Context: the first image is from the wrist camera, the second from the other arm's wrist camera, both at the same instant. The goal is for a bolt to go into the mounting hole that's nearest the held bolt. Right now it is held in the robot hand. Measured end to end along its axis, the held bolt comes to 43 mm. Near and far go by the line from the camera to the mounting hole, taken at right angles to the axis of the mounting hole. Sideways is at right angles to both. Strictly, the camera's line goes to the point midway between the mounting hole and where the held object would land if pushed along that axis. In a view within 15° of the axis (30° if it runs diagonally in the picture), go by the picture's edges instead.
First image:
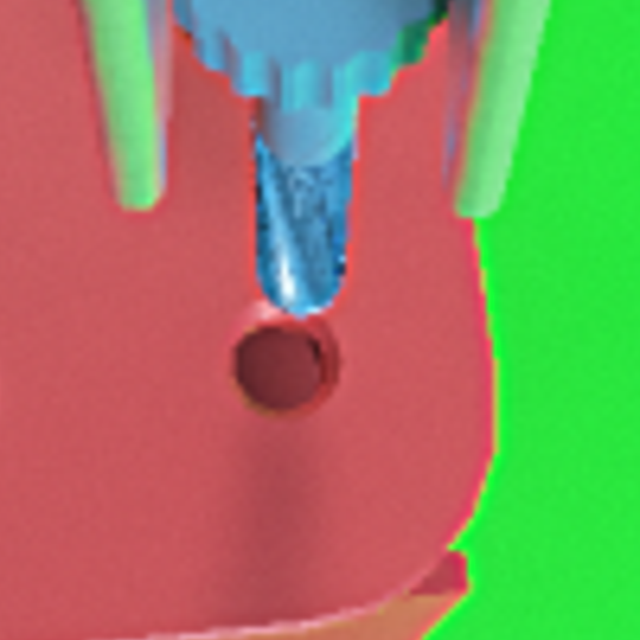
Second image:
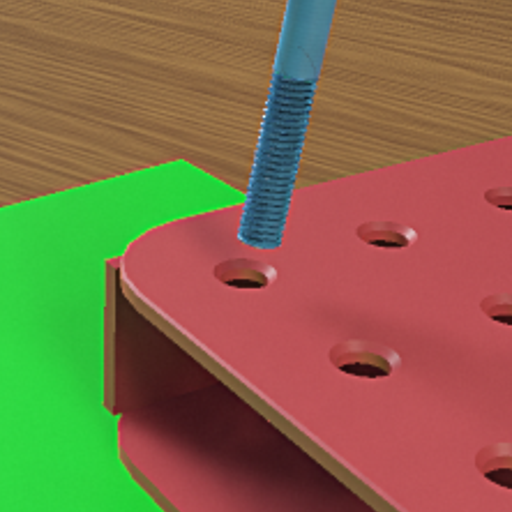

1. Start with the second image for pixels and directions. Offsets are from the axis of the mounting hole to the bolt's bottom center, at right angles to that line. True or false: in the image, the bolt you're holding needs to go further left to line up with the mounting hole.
True

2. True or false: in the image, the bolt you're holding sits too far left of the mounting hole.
False

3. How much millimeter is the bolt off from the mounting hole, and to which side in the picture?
1.5 mm to the right

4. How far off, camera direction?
3.0 mm too close to the camera.

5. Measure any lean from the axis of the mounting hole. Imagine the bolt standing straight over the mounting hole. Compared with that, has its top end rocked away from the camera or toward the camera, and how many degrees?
Away from the camera, 6 degrees.

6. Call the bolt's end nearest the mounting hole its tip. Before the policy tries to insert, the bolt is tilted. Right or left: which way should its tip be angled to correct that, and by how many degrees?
Right, 8 degrees

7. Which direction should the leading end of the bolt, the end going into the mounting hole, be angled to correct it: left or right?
right
